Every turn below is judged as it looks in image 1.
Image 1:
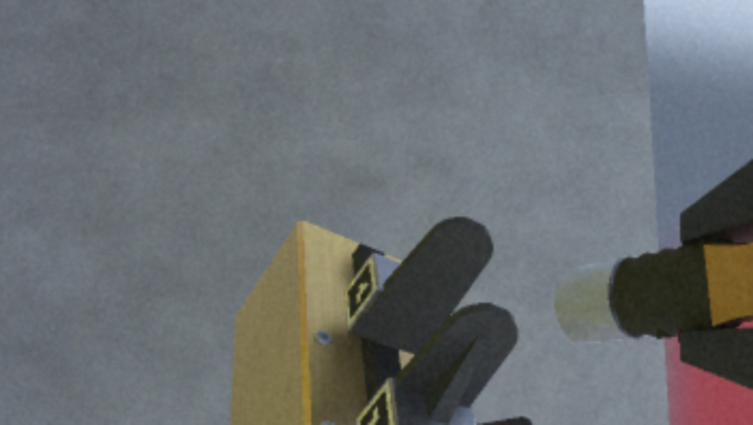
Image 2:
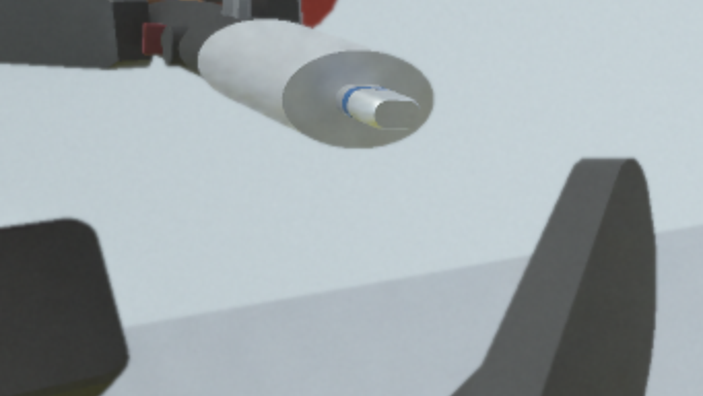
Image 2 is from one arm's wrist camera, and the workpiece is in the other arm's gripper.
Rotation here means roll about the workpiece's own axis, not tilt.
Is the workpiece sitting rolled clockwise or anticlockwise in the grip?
Anticlockwise
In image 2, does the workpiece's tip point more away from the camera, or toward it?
Toward
